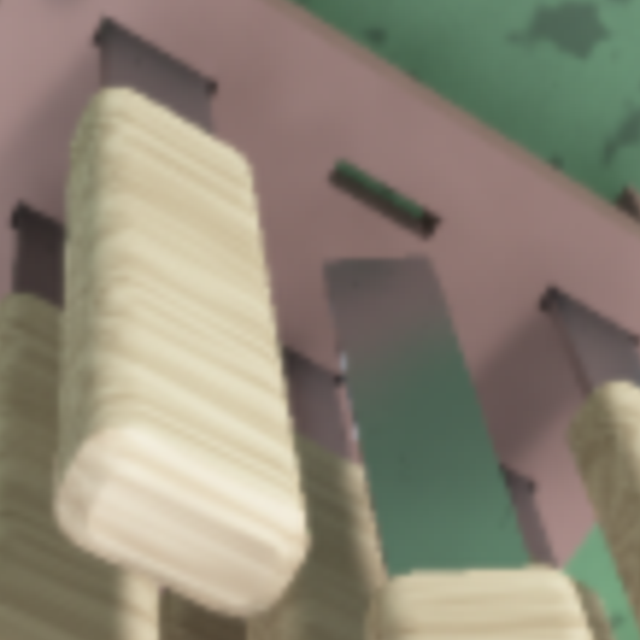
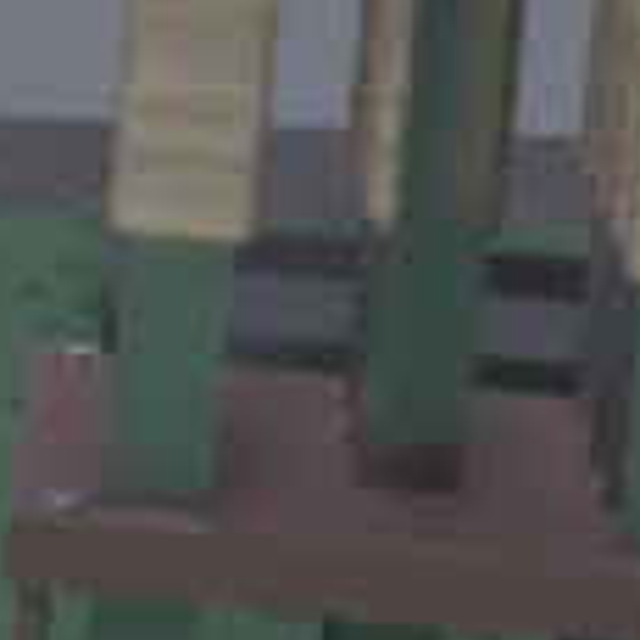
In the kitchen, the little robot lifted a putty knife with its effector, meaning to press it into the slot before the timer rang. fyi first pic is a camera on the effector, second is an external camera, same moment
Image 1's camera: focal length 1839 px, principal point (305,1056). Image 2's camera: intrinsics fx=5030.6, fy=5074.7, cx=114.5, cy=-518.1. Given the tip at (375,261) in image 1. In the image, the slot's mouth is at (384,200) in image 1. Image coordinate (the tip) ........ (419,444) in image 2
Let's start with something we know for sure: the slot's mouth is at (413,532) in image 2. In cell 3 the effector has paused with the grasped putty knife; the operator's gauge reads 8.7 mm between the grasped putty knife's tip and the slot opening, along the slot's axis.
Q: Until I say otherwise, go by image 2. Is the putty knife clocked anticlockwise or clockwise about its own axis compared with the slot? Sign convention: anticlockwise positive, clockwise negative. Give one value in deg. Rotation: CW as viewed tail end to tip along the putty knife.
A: +31
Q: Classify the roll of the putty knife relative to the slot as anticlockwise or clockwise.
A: Anticlockwise
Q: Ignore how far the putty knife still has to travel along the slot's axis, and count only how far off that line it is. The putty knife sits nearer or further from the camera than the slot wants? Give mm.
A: Further, 3.6 mm.
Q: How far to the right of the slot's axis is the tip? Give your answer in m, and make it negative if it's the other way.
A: -0.0003
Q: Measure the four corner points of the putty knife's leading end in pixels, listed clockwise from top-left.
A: (374,445), (460,441), (464,443), (377,446)
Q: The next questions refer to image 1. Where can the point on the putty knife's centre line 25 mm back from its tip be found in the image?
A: (402,362)
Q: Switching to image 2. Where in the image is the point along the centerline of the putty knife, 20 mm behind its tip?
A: (436,260)
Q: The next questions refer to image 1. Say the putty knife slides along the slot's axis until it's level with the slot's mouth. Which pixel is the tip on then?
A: (367,230)
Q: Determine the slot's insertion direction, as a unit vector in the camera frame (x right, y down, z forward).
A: [-0.08, -0.70, 0.71]
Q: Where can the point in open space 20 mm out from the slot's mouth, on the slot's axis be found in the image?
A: (405,273)
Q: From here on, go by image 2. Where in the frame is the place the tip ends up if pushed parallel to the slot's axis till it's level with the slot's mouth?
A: (412,524)
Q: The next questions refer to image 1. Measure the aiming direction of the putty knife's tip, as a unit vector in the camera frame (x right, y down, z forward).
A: [-0.08, -0.70, 0.71]
